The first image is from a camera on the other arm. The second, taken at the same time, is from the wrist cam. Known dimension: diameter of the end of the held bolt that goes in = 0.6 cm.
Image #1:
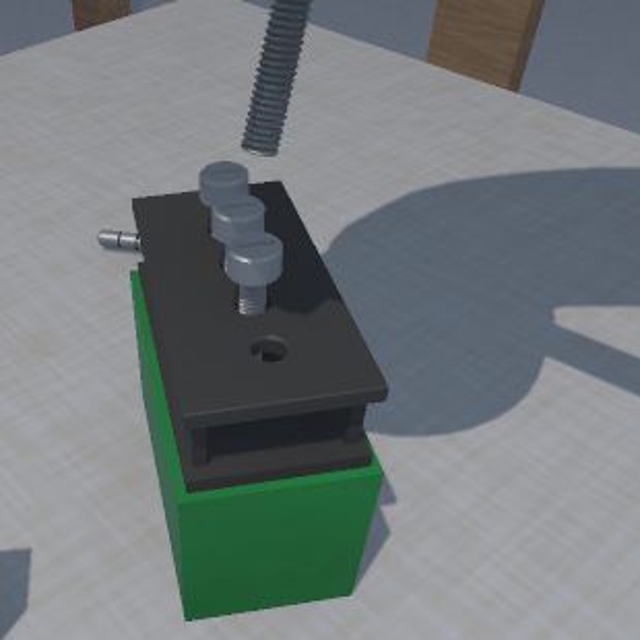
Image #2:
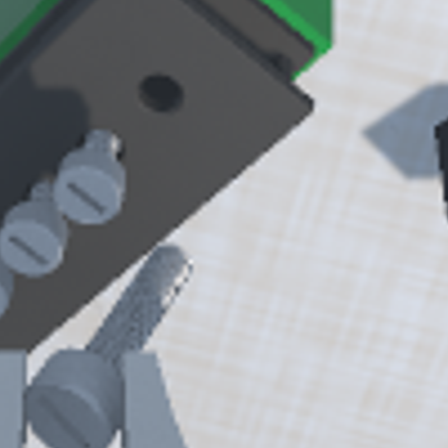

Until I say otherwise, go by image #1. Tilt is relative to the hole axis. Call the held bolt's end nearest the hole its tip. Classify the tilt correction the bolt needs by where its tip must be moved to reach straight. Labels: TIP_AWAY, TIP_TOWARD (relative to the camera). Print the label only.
TIP_AWAY

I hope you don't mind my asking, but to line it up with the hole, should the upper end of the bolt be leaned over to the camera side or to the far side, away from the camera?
Camera side

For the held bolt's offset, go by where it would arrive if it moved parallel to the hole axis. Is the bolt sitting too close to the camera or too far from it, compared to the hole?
Too close

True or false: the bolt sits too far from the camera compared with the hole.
False

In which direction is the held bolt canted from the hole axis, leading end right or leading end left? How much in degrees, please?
10.7° left
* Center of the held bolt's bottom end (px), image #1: (258, 151)
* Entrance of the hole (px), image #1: (269, 348)
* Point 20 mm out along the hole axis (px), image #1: (275, 259)
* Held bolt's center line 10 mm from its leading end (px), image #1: (275, 77)
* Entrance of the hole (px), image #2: (159, 95)
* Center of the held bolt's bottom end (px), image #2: (172, 260)
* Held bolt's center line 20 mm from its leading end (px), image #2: (110, 353)
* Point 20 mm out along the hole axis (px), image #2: (143, 163)
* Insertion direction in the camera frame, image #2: [0.17, -0.42, 0.89]
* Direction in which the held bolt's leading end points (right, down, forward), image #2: [0.43, -0.35, 0.83]
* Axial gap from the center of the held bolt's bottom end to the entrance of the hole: 42.2 mm
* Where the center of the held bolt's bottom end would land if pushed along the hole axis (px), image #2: (200, 97)
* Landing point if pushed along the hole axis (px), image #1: (249, 366)
